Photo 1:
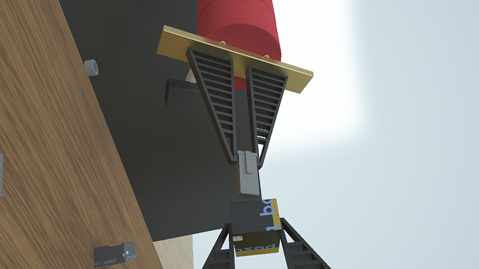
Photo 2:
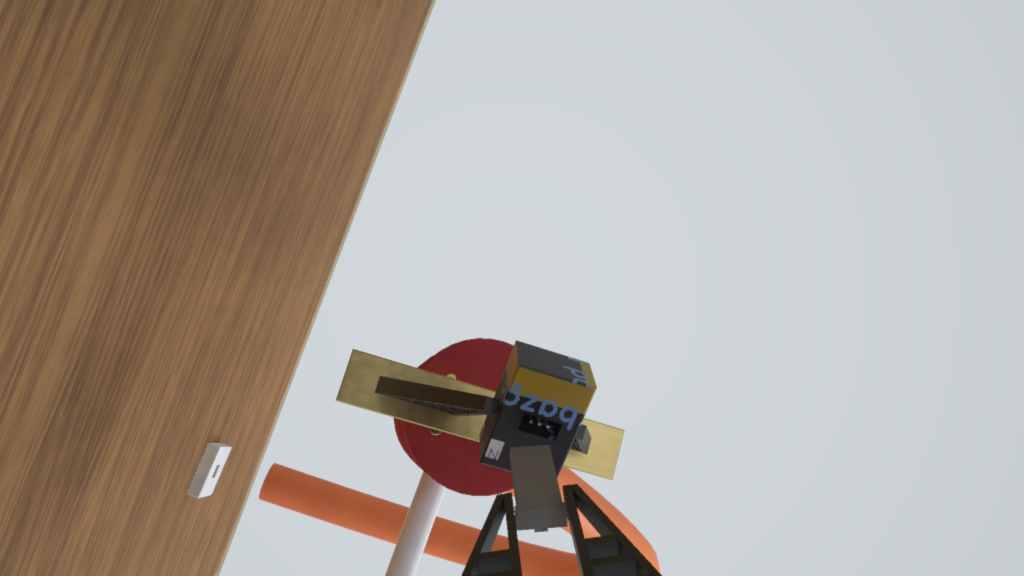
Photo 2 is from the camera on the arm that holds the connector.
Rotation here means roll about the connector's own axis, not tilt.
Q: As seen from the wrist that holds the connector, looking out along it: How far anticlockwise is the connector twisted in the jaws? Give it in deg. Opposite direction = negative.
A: -4
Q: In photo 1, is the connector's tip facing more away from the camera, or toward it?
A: Toward
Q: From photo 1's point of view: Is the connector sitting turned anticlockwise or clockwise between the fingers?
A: Anticlockwise
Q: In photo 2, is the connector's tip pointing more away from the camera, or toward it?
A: Away
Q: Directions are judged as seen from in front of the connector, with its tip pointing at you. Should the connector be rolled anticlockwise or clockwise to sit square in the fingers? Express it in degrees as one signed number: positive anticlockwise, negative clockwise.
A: -4
